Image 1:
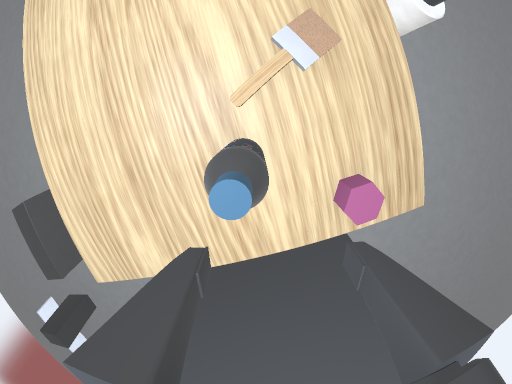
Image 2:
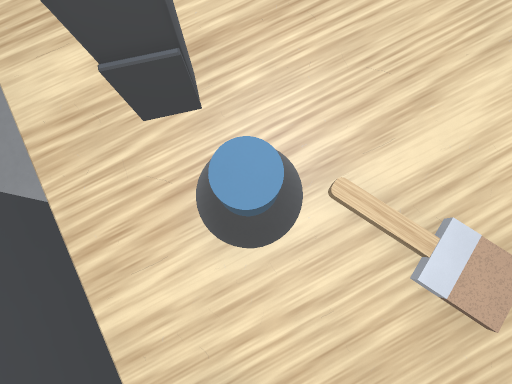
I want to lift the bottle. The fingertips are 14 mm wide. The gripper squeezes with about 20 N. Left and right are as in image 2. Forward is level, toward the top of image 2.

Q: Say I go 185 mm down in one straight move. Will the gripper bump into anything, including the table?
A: Yes
